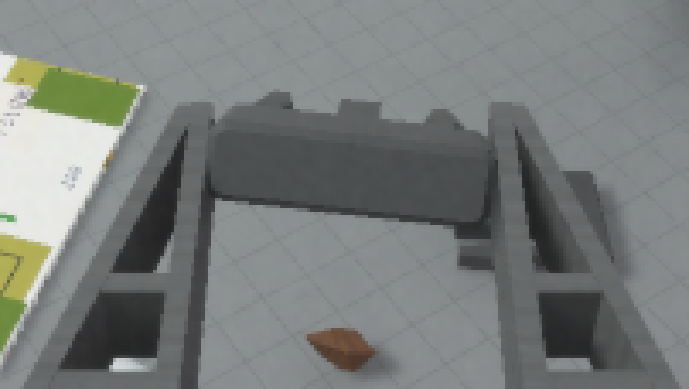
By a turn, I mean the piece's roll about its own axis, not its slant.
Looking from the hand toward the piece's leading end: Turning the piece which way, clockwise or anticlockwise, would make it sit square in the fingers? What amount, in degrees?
Anticlockwise, 6°
